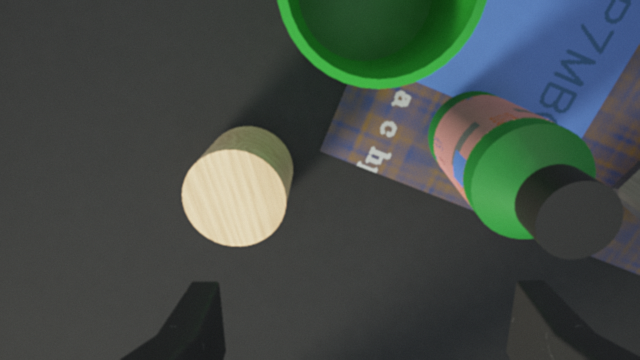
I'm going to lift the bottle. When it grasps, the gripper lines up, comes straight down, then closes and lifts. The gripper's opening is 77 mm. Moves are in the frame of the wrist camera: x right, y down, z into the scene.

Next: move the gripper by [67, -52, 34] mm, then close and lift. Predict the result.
A finger catches its edge, and pushes it aside.

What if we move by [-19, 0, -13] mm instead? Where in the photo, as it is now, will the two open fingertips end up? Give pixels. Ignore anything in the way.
[131, 334] and [453, 334]

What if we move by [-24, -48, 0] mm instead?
[132, 138] and [419, 136]
